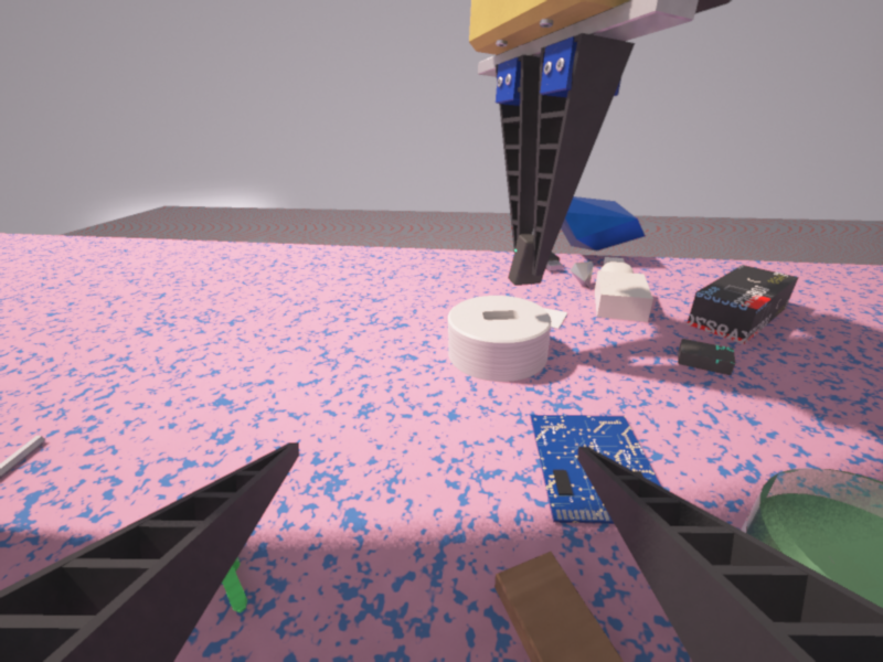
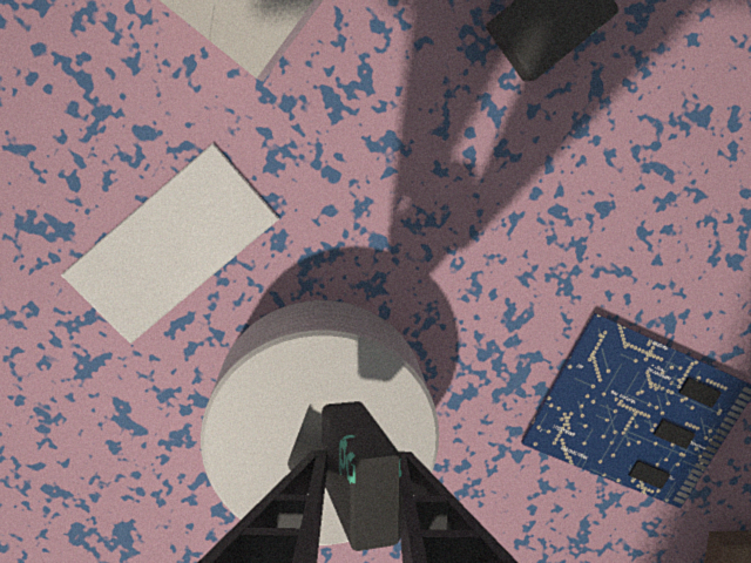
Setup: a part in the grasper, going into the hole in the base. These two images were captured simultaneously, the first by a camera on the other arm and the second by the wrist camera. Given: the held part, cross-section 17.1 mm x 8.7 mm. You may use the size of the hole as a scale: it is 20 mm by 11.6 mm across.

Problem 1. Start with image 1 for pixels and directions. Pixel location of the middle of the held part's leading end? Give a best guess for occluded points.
(524, 281)
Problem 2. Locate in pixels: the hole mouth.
(500, 315)
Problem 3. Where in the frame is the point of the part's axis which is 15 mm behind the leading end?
(531, 255)
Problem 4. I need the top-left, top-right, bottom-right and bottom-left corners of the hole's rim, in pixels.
(481, 311), (516, 310), (520, 319), (484, 320)
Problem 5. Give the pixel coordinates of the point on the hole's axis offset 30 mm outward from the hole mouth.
(503, 263)
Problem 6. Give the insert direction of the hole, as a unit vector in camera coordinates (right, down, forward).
[0.02, 0.88, 0.47]
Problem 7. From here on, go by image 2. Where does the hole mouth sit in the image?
(321, 441)
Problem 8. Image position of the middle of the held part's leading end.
(342, 441)
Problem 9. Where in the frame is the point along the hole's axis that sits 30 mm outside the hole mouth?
(321, 519)
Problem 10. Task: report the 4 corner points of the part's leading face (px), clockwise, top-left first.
(324, 406), (360, 402), (360, 476), (324, 480)
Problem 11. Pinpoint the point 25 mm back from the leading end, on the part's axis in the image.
(376, 502)
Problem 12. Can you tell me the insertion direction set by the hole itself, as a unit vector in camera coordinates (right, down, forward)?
[-0.07, -0.25, 0.97]
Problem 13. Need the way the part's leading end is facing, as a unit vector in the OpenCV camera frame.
[-0.27, -0.15, 0.95]
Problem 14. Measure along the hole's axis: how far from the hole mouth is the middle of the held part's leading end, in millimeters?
19.8 mm
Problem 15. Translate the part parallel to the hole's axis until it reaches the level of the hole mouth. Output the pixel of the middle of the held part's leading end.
(339, 399)
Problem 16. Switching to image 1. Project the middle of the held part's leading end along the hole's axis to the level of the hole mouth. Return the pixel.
(521, 314)
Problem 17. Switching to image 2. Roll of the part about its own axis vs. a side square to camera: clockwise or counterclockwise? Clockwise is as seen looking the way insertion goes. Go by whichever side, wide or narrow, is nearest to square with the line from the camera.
Clockwise
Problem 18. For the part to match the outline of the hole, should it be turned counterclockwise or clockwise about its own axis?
Clockwise
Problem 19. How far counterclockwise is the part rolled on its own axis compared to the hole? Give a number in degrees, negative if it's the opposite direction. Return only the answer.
19
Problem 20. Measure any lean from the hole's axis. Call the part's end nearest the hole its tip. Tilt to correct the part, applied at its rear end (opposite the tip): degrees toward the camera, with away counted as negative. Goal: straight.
-5°
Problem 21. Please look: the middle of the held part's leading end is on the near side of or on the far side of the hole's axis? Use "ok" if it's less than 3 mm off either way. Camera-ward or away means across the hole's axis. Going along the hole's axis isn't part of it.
Near side
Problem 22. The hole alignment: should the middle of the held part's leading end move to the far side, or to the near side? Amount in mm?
Far side, 10.6 mm
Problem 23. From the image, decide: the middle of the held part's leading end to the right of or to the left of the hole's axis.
Right
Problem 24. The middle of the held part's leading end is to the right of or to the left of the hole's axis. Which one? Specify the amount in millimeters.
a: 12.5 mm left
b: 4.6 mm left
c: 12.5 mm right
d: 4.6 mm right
d
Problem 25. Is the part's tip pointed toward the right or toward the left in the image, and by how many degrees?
Toward the left, 11°
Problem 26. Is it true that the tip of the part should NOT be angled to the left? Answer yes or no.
yes
